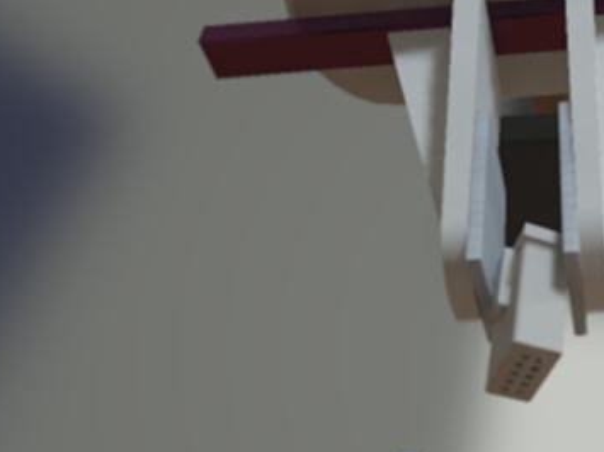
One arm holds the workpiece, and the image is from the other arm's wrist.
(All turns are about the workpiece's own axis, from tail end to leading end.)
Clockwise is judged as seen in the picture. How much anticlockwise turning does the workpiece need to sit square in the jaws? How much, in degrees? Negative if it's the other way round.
26
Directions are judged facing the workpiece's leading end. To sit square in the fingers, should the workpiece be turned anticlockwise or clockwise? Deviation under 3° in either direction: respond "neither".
Anticlockwise
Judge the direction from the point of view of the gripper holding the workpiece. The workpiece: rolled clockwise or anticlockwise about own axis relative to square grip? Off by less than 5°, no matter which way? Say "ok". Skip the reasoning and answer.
Anticlockwise
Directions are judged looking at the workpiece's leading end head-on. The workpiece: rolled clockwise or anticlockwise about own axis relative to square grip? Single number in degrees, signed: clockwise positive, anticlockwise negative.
26
